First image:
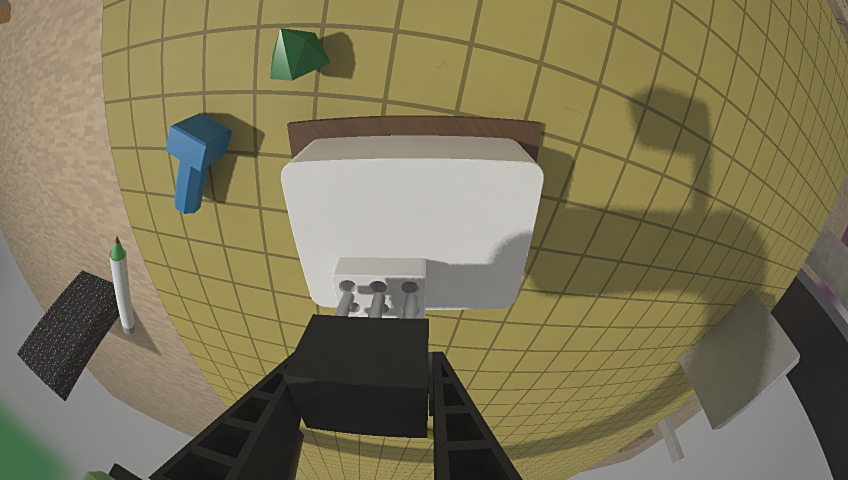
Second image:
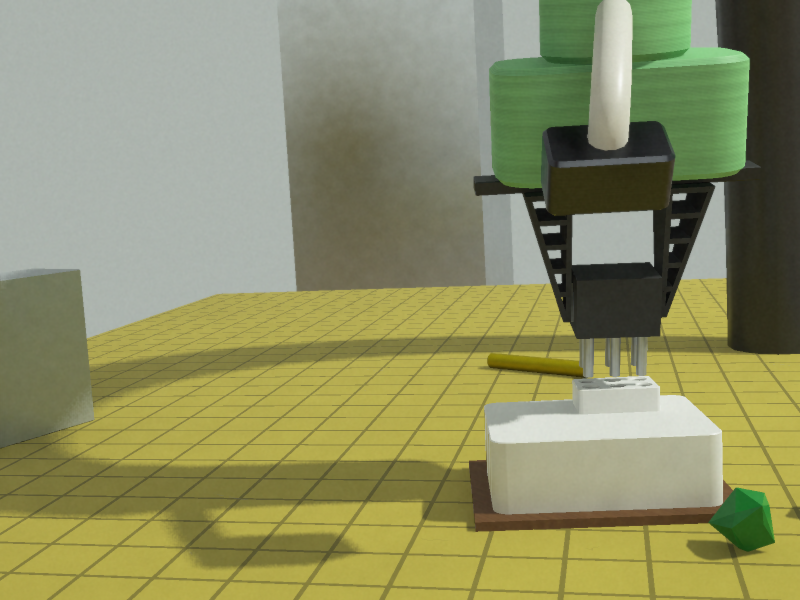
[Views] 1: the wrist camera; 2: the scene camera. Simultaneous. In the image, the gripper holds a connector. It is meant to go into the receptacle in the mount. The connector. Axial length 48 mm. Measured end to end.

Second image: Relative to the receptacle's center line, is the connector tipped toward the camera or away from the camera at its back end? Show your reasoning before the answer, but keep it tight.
If it were straight, the connector would be seen about 78° from end-on
It's seen about 68° from end-on
Its back end leans 78 - 68 = 10° toward the camera, so its tip points away from the camera
So: toward

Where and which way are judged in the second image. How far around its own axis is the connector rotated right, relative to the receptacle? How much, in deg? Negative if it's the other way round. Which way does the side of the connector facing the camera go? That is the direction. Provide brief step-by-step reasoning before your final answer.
Across its tip, its midline runs from [582, 370] to [642, 369]
Matched to the receptacle, that would run from [582, 370] to [642, 369]
So it's rolled about 0°
So: 0

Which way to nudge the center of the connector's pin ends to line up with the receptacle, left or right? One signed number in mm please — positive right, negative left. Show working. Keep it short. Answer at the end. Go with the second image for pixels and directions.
Tip at [612, 370], receptacle at [614, 382]
Gap along the axis ≈ 6.1 mm
Pushed straight in, it lands at [612, 382]
Its miss has a component of 2.1 px left
Scale that way ≈ 2.21 px/mm
Offset = 2.1 / 2.21 = 1.0 mm
So: 1.0
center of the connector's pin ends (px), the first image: [380, 310]
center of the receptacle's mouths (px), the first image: [379, 299]
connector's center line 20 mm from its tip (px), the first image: [372, 345]
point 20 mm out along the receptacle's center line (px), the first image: [374, 338]
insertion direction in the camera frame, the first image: [0.00, -0.56, 0.83]
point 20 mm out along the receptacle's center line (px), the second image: [613, 340]
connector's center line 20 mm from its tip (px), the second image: [613, 329]
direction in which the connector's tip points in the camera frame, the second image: [0.05, 0.95, 0.30]
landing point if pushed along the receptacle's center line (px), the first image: [382, 299]
